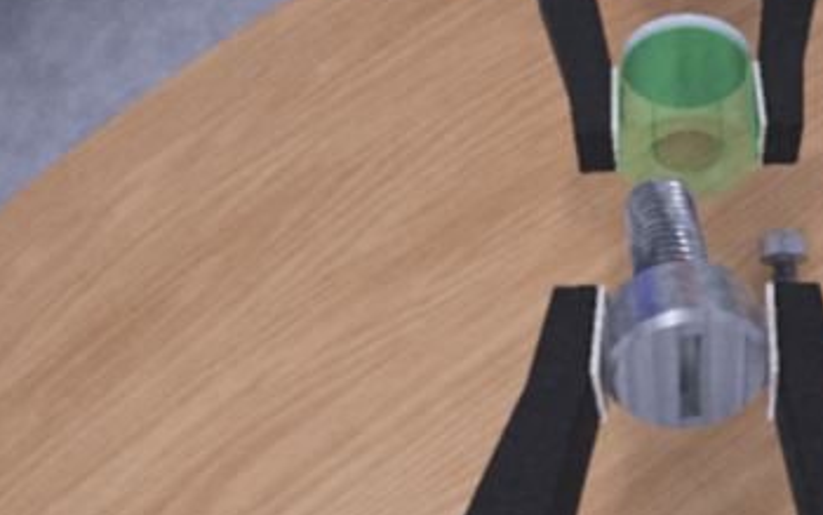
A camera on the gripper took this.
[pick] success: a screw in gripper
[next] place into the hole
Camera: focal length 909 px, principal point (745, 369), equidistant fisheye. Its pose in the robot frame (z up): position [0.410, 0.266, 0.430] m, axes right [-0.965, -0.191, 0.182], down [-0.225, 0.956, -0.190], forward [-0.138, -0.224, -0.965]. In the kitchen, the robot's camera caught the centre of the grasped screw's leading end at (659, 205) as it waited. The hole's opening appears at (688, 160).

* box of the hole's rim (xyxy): [653, 138, 723, 180]
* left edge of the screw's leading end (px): (625, 208)
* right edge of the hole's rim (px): (723, 159)
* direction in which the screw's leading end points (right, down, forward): [-0.17, -0.70, 0.69]
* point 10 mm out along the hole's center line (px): (689, 207)
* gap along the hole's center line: 11 mm
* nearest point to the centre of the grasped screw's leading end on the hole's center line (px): (690, 213)
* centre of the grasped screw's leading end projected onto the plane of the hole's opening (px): (659, 152)
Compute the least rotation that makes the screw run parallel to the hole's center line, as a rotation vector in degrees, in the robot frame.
[-21, -4, -3]
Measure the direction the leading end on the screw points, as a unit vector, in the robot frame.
[0.23, -0.79, -0.57]
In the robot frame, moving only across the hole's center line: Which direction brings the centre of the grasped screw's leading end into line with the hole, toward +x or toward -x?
-x
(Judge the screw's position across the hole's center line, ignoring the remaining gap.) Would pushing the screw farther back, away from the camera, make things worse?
No
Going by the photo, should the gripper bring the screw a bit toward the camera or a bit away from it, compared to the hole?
A bit away from the camera, 3 mm.
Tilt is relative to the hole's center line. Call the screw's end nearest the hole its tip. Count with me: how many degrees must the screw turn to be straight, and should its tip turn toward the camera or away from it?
21 degrees, toward the camera.
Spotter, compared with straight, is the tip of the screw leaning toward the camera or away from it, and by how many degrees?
Away from the camera, 21°
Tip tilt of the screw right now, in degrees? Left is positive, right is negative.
+6°
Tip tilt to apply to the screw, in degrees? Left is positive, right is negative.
-6°
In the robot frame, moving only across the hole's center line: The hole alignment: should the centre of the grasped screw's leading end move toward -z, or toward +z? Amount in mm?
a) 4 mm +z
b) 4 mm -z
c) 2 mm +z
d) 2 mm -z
d
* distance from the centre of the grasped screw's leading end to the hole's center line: 6 mm
